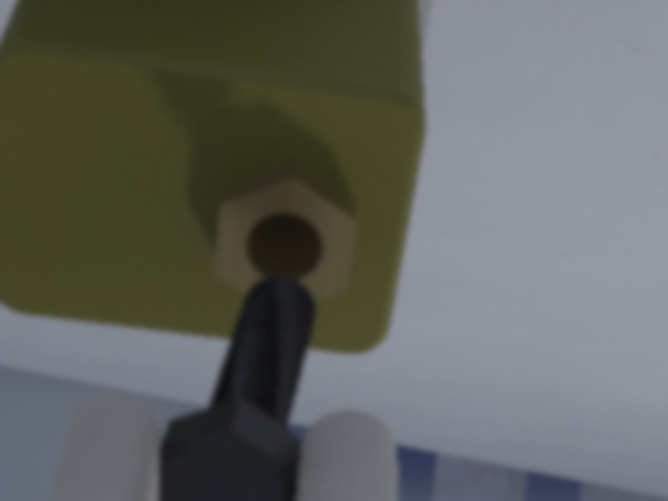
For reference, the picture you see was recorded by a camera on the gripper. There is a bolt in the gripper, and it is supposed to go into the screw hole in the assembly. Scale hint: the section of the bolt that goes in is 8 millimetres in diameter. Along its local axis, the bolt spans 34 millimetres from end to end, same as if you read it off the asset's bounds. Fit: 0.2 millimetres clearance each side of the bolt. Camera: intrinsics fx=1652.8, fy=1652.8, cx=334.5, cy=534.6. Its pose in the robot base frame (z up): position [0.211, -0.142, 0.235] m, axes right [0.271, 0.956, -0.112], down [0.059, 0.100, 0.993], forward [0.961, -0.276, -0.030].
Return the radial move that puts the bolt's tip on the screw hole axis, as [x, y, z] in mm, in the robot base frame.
[-2.1, 0.5, -2.5]
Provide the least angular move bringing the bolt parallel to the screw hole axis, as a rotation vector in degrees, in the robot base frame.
[-4, 2, -5]
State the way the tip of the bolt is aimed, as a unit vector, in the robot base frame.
[0.74, -0.16, -0.65]
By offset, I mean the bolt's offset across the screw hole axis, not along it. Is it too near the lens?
No
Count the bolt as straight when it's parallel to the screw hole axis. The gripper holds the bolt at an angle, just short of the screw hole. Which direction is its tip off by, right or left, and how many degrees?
Right, 6.4 degrees
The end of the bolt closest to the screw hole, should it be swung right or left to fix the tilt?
It should be swung left.
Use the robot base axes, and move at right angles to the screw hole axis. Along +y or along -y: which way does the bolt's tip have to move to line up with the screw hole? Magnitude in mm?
0.5 mm +y
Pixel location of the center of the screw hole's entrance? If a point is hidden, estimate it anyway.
(284, 247)
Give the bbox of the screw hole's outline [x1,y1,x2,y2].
[245, 212, 323, 281]
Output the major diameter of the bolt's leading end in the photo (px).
73
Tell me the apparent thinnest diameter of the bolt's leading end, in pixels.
62
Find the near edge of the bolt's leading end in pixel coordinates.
(283, 274)
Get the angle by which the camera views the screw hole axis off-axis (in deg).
29.8
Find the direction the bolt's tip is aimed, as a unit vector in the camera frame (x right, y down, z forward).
[0.12, -0.62, 0.78]
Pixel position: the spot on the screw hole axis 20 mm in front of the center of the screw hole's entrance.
(276, 351)
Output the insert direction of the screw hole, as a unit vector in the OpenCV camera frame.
[0.02, -0.64, 0.77]
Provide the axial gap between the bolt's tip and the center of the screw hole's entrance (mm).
6.3
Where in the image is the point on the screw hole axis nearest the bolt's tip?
(281, 278)
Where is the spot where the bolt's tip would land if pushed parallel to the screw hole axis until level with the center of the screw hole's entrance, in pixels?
(283, 275)
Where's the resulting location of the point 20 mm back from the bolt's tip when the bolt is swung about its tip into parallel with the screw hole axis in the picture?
(272, 417)
